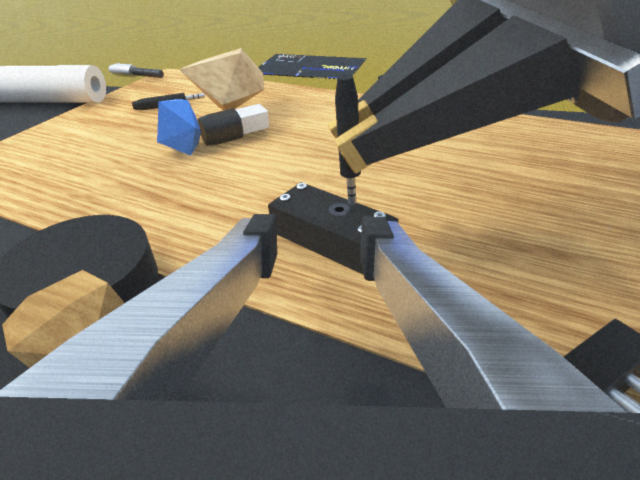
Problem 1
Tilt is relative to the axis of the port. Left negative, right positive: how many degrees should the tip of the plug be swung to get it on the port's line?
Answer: -2°

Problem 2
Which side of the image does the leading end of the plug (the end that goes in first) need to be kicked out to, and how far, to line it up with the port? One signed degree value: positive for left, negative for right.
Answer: 2°

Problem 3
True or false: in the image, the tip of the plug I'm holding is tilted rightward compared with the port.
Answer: True

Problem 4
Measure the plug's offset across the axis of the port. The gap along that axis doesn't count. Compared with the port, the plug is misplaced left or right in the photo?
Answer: Right
